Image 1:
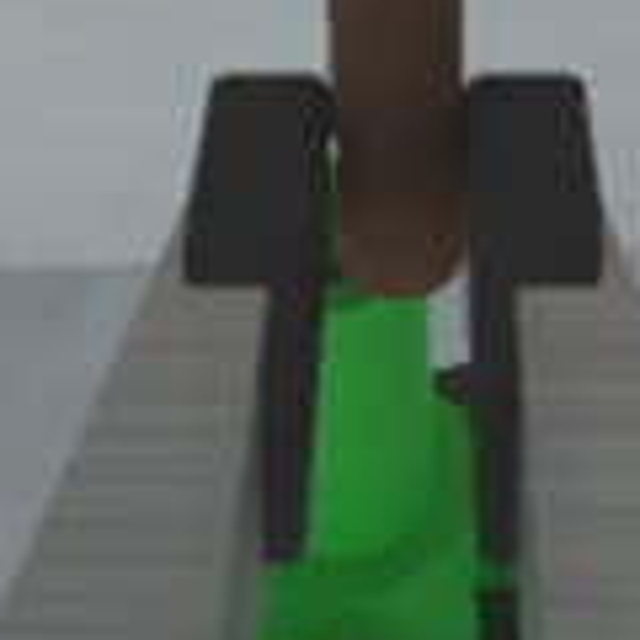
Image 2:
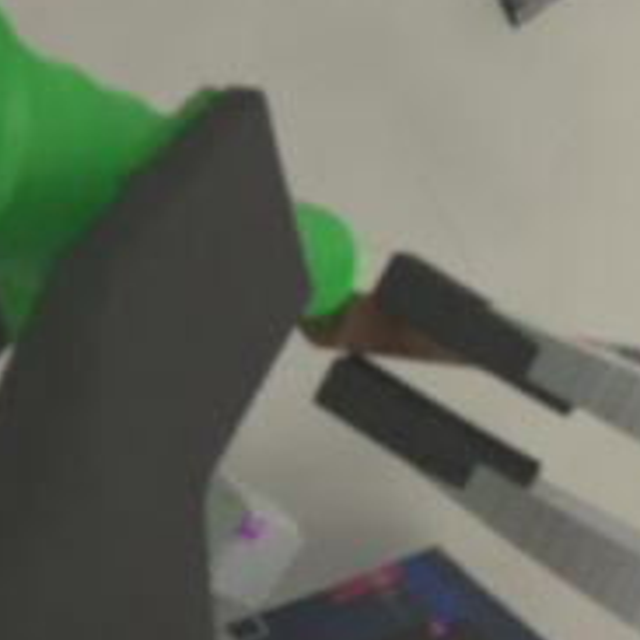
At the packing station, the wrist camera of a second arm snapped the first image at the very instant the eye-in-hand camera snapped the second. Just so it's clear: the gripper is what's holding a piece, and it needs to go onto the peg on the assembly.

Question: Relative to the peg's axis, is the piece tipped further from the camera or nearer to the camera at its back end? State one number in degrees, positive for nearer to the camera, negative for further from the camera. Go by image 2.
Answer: -1
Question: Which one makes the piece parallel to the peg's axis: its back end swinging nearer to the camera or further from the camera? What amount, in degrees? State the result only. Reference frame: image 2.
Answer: nearer, 1 degree
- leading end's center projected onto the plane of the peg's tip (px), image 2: [316, 263]
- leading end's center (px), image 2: [309, 261]
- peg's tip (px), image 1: [401, 258]
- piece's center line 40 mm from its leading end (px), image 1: [349, 607]
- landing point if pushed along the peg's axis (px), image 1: [325, 211]
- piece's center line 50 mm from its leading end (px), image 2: [42, 174]
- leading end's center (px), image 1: [326, 232]
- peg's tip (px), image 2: [321, 315]
